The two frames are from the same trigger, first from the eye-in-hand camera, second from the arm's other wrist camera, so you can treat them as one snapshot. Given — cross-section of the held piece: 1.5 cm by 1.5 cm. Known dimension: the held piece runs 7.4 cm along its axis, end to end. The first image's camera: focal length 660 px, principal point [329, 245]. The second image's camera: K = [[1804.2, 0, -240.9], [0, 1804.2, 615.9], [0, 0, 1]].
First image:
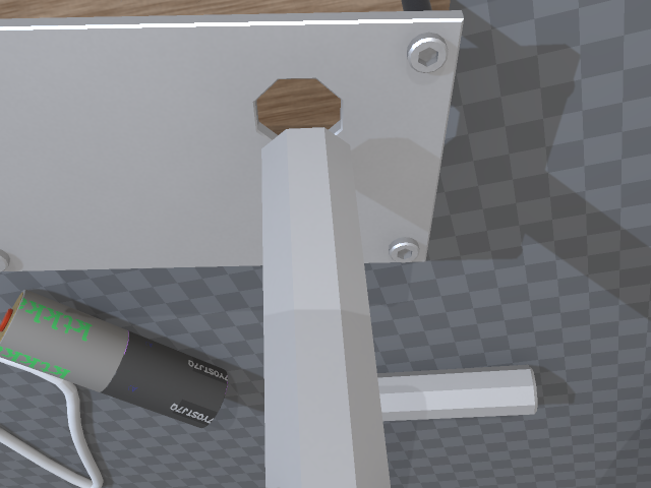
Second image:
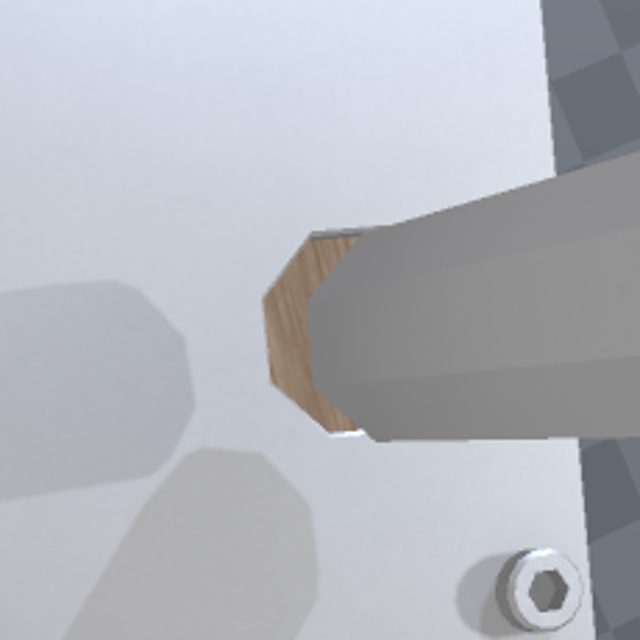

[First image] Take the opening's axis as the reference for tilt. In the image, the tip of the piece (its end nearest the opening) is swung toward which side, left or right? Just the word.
left
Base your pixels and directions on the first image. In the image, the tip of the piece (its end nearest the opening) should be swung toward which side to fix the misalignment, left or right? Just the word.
right
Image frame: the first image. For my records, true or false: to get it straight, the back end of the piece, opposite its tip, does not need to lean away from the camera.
True
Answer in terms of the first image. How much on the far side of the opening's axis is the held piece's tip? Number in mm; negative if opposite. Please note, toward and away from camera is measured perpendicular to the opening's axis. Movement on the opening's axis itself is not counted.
2
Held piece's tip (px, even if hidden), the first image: [306, 155]
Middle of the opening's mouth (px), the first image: [298, 116]
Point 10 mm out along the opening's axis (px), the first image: [298, 152]
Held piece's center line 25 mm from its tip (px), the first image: [313, 276]
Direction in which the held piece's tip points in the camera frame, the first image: [-0.07, -0.81, 0.58]
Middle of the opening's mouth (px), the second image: [359, 331]
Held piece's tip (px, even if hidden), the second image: [404, 335]
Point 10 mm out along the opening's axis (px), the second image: [431, 314]
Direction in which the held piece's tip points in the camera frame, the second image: [-0.08, -0.09, 0.99]
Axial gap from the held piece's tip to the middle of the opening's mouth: 9 mm
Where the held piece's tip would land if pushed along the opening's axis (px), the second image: [341, 348]
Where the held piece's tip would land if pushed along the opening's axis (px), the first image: [305, 123]
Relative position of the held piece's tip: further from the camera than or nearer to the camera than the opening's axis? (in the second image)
Nearer
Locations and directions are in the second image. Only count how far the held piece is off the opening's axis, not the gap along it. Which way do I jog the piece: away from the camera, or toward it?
away
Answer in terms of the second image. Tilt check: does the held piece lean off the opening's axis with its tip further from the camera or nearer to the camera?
Further
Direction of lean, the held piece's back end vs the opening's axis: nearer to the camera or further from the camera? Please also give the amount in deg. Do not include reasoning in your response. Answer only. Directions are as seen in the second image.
6.9° nearer
